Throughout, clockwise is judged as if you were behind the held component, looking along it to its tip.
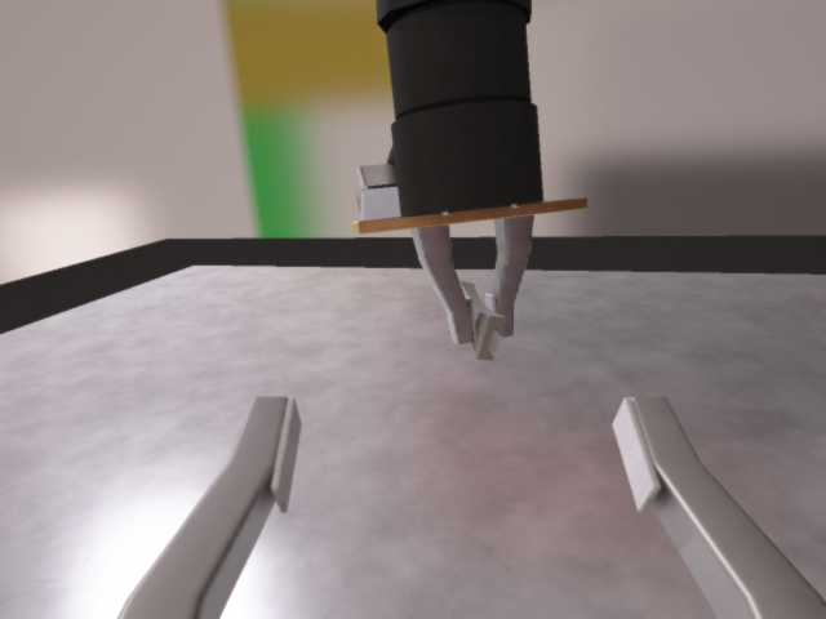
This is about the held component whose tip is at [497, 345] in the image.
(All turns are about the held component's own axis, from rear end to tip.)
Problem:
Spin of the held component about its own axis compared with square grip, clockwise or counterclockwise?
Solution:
counterclockwise
